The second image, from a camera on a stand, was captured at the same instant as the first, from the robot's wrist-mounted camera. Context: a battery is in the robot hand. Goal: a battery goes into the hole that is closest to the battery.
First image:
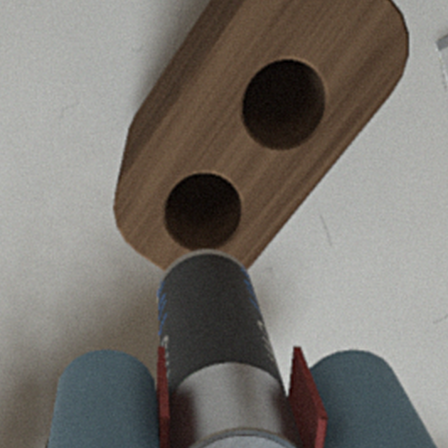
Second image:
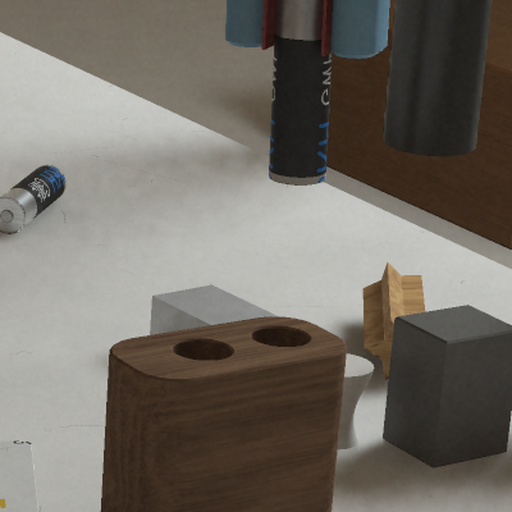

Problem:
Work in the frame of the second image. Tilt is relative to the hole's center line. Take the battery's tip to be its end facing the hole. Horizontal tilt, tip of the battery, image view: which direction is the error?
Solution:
Right
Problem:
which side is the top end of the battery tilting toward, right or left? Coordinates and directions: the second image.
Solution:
left
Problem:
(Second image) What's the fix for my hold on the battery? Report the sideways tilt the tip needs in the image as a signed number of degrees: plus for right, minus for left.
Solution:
-2°
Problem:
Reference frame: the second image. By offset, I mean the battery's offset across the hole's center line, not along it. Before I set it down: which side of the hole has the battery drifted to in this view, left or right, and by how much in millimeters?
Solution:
Right, 0.9 millimeters
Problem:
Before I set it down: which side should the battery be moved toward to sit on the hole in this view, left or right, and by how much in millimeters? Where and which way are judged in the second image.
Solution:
Left, 0.9 millimeters
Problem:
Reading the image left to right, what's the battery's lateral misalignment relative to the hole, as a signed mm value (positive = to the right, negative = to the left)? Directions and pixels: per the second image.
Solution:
+0.9 mm
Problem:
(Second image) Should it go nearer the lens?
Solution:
No
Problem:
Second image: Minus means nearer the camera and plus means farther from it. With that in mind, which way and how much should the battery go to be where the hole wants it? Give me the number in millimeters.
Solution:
+0.7 mm
